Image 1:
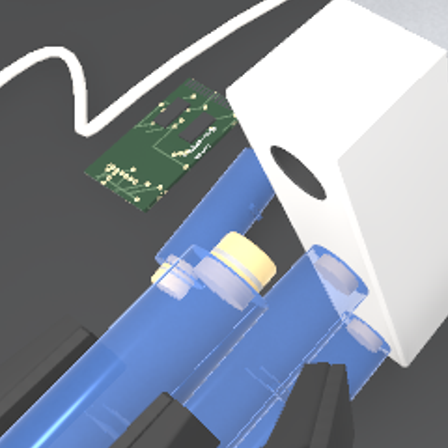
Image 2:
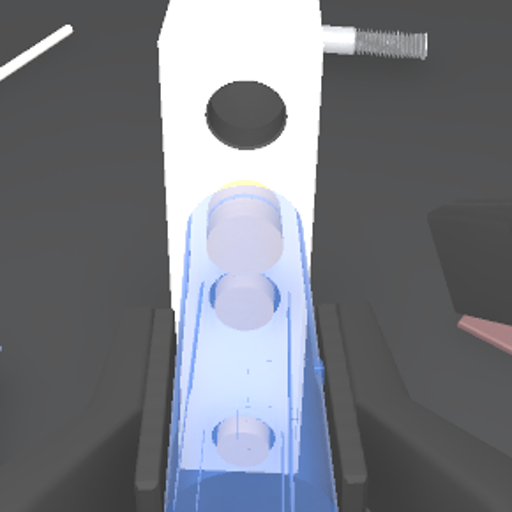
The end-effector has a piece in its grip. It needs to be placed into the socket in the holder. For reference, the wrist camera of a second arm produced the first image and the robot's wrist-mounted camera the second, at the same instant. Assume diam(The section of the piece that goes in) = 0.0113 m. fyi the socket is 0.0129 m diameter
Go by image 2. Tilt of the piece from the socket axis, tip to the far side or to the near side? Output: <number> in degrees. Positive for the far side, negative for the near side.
1

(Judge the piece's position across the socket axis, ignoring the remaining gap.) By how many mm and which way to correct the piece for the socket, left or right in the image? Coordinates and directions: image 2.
0.6 mm left

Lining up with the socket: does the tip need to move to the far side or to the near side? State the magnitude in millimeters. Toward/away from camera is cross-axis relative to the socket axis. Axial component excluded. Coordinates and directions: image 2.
7.8 mm to the near side

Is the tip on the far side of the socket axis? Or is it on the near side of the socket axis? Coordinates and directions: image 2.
far side

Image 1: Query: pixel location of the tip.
(254, 251)

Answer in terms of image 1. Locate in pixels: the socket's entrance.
(298, 173)

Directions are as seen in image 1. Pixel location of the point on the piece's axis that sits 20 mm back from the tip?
(172, 338)

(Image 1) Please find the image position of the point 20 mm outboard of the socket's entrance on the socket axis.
(216, 252)

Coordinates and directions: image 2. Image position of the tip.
(244, 207)

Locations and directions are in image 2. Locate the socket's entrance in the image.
(246, 116)

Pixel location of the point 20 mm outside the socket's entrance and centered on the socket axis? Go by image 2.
(241, 187)

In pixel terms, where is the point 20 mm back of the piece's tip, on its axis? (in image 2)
(246, 298)

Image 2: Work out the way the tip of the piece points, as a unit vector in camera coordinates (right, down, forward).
[0.00, -0.48, 0.88]

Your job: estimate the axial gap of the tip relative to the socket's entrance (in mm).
14.7

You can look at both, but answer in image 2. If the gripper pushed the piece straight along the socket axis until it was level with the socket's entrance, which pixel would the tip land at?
(247, 154)

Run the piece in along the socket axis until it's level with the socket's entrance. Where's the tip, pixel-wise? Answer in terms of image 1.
(308, 196)

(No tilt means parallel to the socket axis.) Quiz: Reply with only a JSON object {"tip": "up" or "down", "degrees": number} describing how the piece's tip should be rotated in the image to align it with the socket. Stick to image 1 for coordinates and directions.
{"tip": "down", "degrees": 2}

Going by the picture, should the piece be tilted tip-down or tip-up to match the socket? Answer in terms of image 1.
tip-down
